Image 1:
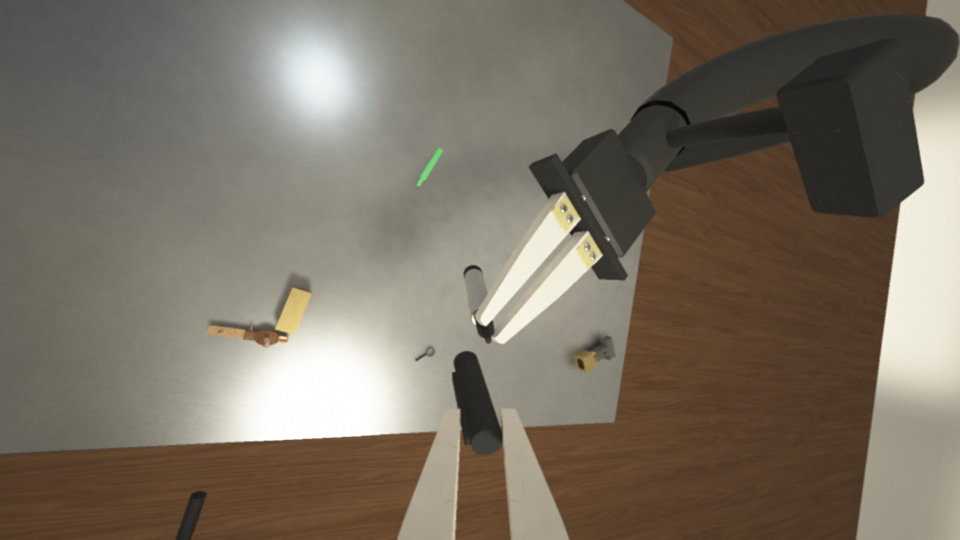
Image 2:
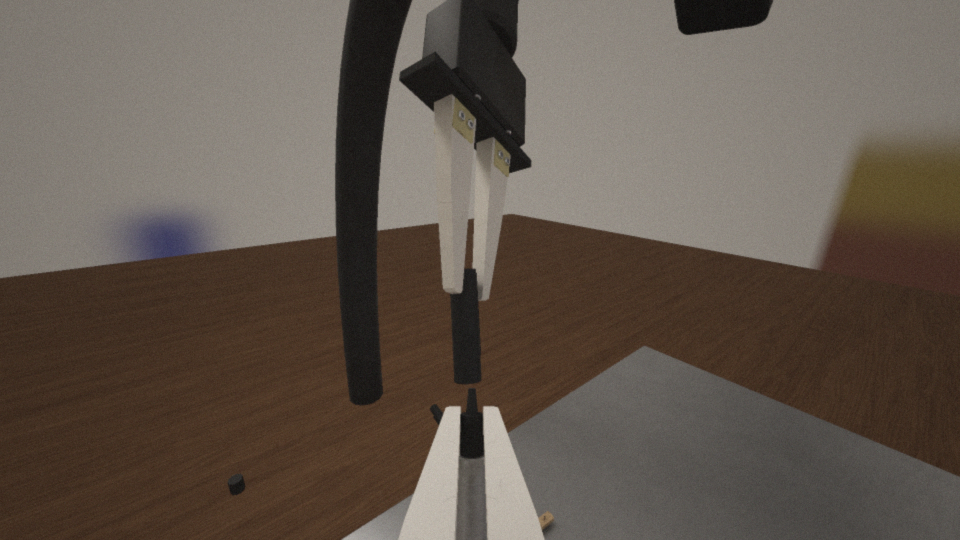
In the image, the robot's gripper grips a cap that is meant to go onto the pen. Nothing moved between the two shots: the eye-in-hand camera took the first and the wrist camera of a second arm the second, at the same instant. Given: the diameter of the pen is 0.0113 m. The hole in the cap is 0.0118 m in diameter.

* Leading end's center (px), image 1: (465, 361)
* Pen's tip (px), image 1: (488, 341)
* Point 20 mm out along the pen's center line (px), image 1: (493, 363)
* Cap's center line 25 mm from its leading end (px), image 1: (473, 390)
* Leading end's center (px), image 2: (467, 381)
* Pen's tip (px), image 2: (472, 388)
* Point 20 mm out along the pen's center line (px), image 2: (472, 343)
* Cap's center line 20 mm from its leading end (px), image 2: (465, 341)
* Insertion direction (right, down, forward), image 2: [0.00, 0.99, -0.16]
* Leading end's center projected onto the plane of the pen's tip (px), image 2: (467, 382)
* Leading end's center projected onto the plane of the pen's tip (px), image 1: (465, 360)
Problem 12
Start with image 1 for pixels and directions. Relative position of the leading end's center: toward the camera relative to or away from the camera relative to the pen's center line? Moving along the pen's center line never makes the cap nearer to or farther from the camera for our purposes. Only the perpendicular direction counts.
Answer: Away
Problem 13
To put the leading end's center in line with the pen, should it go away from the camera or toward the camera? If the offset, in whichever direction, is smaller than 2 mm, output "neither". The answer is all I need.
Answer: Toward
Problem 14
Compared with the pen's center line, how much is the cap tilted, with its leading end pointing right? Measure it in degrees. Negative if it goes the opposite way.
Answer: -5
